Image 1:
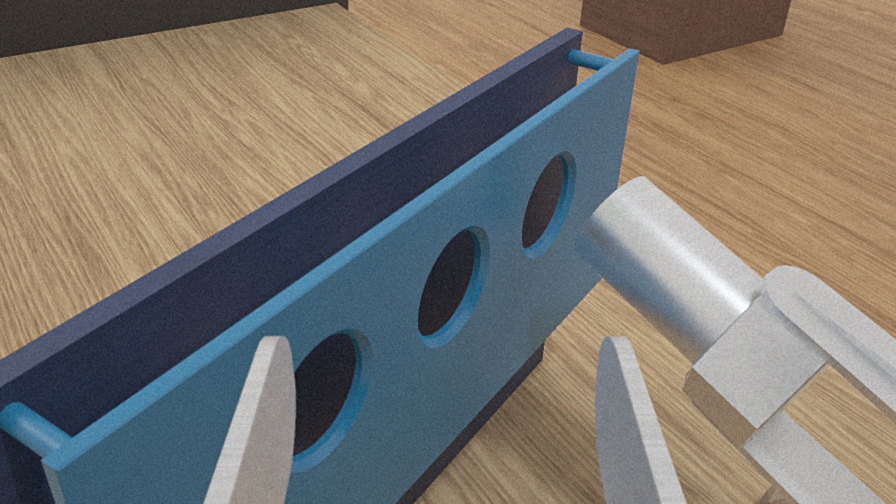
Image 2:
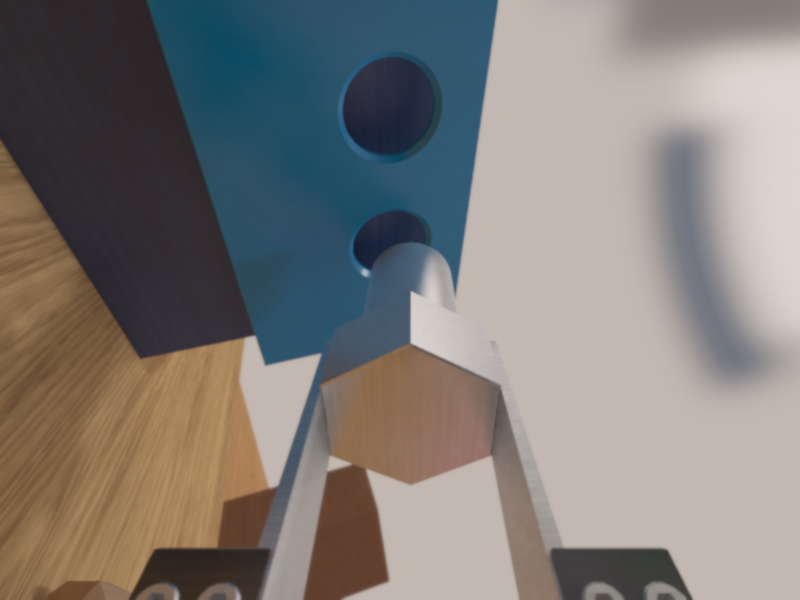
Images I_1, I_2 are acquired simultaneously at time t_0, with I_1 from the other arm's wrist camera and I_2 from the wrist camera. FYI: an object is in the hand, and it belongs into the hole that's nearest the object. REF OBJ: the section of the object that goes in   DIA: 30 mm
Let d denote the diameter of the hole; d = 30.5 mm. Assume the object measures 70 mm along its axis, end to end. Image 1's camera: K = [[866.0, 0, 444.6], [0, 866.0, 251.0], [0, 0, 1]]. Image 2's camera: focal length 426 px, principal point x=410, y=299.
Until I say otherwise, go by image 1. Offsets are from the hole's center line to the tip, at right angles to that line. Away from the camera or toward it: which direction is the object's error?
Away from the camera.
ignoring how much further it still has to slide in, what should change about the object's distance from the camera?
make it closer
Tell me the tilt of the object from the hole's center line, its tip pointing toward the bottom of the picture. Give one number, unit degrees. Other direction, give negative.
-22
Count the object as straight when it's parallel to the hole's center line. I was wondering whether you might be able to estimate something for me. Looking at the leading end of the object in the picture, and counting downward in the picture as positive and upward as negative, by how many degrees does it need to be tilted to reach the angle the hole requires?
+22°
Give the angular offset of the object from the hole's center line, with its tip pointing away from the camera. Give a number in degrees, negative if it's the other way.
1
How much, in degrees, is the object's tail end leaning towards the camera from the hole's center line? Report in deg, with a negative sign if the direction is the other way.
1
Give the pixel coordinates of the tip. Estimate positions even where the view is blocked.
x=611, y=216
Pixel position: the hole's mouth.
x=550, y=205
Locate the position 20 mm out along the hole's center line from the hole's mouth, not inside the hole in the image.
x=610, y=226
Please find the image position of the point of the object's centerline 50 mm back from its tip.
x=742, y=335
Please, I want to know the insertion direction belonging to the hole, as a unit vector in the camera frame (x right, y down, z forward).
[-0.83, -0.33, 0.45]
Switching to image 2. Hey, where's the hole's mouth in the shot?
x=391, y=246
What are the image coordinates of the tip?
x=410, y=279
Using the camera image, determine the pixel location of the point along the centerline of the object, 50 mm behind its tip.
x=410, y=366
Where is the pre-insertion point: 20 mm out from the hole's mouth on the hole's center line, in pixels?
x=406, y=277
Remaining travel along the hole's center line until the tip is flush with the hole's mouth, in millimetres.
19.0 mm
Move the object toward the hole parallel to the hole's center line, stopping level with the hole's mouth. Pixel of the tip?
x=396, y=250
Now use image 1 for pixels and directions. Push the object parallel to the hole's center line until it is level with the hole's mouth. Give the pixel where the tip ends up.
x=554, y=196
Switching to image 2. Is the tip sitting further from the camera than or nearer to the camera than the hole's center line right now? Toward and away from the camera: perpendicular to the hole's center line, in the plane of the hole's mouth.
further
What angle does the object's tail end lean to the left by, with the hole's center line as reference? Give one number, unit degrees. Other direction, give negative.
12
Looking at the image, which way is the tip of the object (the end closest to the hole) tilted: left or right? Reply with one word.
right
